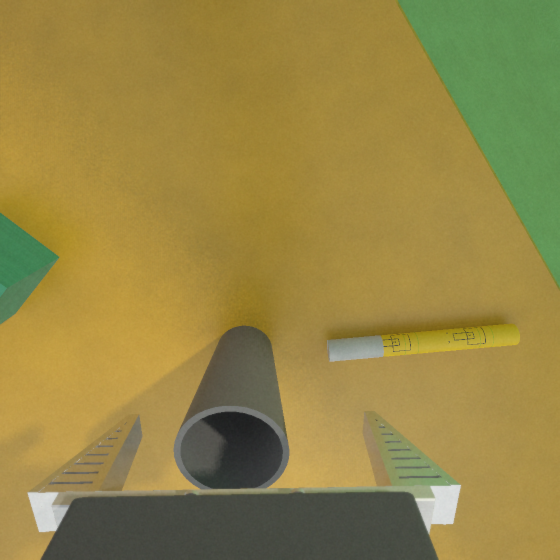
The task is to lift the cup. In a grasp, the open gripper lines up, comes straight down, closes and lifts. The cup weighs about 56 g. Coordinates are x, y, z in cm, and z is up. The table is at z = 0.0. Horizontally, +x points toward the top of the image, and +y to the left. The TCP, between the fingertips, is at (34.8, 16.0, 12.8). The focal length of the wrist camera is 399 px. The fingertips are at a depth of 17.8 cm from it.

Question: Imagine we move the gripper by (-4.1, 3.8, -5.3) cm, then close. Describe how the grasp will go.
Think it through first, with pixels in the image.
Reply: Open fingertips: (113, 420) and (277, 418)
Their height above the table: 7.5 cm
Way in: a finger hits the cup at (286, 465).
Answer: A finger hits the cup on the way in.

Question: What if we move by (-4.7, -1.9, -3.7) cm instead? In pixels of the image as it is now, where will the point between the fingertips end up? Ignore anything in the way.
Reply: (291, 445)

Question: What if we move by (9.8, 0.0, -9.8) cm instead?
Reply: (256, 174)

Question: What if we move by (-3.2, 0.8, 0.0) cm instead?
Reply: (237, 479)

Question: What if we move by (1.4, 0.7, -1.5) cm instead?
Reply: (237, 377)
